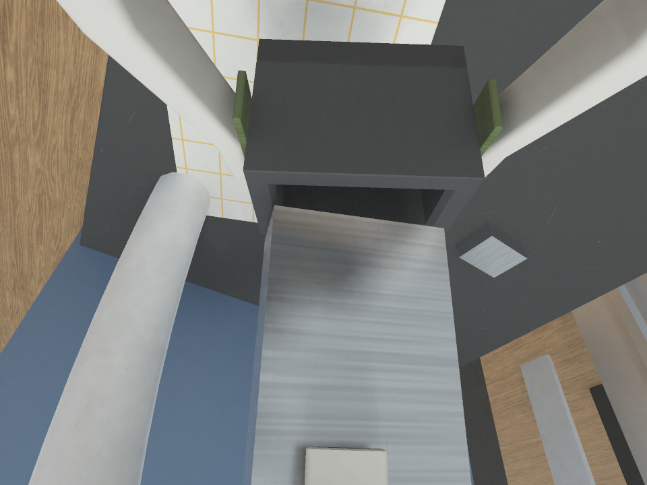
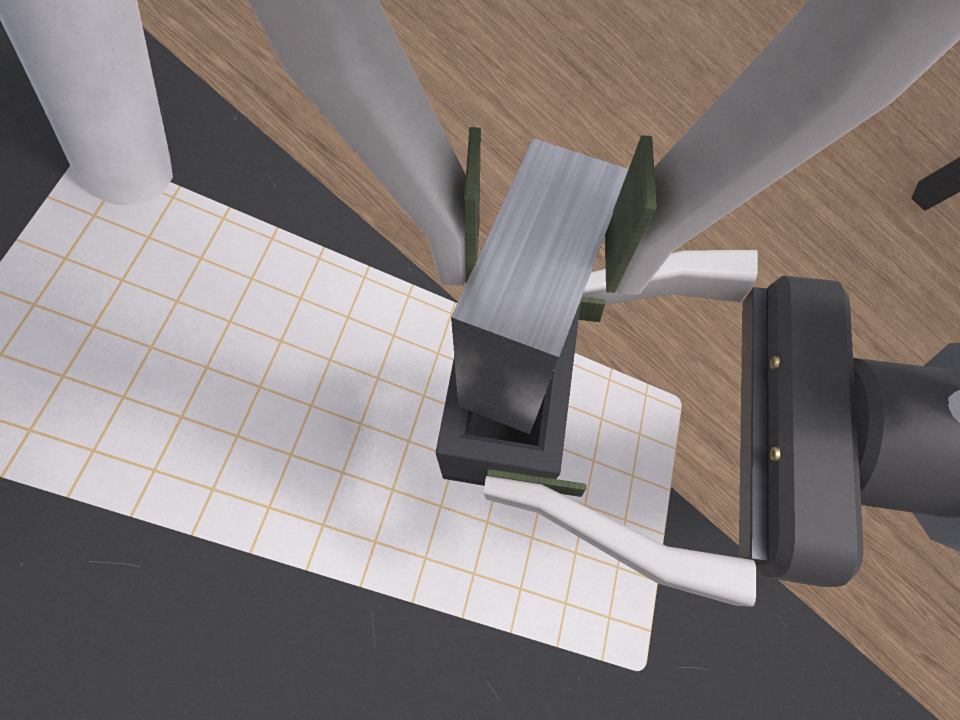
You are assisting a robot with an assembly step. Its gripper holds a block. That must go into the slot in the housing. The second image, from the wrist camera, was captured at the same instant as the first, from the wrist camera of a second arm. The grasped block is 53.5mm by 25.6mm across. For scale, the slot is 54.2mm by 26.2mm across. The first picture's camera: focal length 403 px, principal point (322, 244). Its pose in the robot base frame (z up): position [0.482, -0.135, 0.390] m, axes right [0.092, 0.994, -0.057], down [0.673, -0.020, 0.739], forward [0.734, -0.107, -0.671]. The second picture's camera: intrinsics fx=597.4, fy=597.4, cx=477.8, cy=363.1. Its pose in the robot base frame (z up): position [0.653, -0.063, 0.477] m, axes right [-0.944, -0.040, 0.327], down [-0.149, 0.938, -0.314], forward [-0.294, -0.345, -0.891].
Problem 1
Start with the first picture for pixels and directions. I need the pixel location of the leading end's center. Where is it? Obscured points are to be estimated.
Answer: (350, 234)

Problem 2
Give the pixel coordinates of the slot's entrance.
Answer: (357, 210)

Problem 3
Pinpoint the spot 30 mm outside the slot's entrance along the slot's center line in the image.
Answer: (357, 294)

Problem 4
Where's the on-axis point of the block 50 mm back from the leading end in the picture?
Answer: (350, 396)

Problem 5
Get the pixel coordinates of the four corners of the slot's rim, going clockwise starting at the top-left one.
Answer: (274, 187), (446, 193), (425, 229), (281, 224)

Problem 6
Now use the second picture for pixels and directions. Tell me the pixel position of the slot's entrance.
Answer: (512, 366)

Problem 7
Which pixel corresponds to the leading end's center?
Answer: (521, 350)

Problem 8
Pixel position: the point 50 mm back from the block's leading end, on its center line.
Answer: (535, 283)

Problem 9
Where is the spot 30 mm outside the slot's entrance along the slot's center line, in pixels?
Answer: (518, 334)

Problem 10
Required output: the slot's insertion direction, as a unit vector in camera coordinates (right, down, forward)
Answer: [-0.01, 0.35, 0.94]

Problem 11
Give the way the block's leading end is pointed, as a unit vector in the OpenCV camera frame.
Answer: [-0.01, 0.35, 0.94]

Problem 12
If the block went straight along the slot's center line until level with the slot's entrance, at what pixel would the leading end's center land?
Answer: (519, 361)

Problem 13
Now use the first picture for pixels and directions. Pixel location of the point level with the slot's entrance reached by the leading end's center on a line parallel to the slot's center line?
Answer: (350, 207)

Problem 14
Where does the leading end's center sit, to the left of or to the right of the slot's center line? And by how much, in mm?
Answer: Left, 2 mm

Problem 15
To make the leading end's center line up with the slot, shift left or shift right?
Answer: Right

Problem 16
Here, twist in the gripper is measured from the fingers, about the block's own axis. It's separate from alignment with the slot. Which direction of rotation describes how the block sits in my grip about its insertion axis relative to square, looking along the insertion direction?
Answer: Clockwise

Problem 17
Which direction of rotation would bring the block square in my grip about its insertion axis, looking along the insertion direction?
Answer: Counterclockwise

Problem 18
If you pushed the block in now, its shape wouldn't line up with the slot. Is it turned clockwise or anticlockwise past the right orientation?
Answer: It's turned clockwise past it.

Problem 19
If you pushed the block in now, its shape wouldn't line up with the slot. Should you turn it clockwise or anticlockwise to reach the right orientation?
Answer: Turn it anticlockwise.

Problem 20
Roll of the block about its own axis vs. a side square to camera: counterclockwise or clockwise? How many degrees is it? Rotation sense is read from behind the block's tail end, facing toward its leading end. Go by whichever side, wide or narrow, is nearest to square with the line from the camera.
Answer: Clockwise, 17.2 deg

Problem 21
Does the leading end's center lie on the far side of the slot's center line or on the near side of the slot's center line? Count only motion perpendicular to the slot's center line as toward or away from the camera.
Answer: Near side

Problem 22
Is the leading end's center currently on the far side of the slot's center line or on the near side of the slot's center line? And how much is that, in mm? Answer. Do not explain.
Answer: Near side, 2 mm
